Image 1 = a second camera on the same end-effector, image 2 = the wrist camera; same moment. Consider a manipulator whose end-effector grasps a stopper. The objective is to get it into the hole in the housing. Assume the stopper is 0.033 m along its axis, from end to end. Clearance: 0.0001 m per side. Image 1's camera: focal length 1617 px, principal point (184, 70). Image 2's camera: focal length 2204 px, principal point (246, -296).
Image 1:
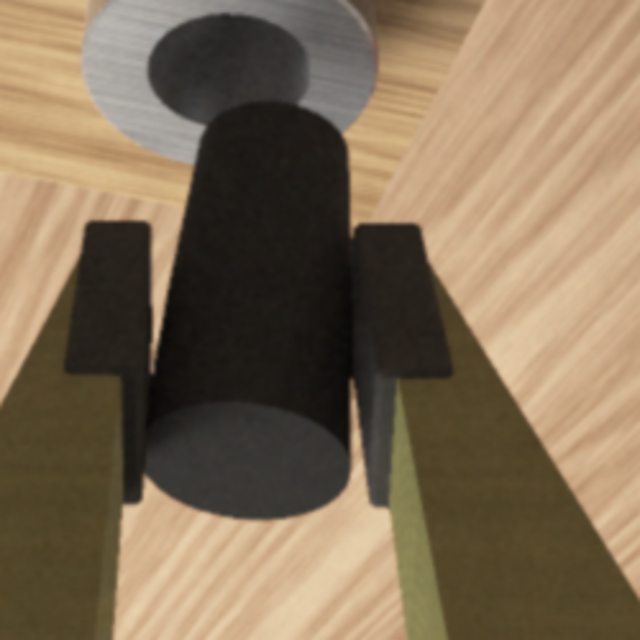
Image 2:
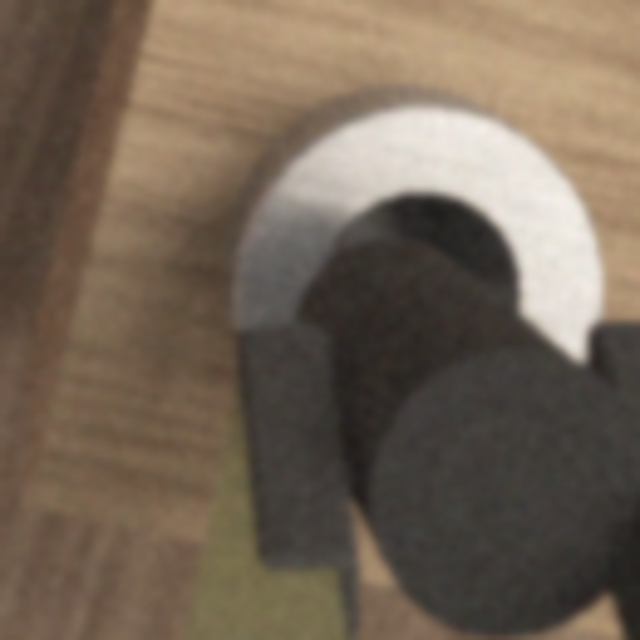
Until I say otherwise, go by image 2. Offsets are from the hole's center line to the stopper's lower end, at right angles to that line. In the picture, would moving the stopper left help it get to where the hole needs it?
No
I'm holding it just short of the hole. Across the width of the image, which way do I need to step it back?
To the right.
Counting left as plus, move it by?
-4.3 mm
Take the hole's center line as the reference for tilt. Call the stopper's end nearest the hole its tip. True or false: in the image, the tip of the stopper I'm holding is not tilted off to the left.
False
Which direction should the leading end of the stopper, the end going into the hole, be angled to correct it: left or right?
right
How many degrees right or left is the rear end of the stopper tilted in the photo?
3.9° right.
